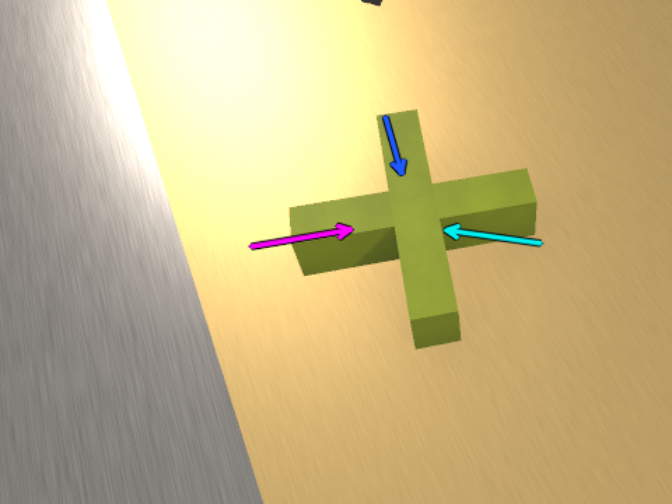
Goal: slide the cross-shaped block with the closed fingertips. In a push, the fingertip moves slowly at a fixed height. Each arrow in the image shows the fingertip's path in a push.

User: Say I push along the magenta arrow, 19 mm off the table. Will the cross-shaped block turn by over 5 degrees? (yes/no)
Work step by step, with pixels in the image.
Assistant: The push goes from [251, 246] to [350, 229].
In the image, it goes mostly right.
The center of mass is at [416, 221].
The push's line passes through the center of mass.
Pushing right, through the center of mass, slides it with almost no turn.
Answer: no
